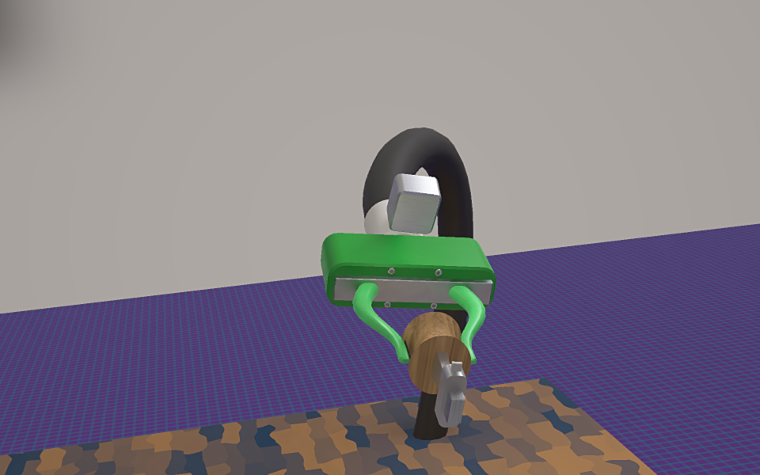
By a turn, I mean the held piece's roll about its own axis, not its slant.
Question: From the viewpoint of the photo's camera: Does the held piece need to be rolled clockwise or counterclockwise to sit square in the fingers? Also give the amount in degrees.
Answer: Counterclockwise, 2°
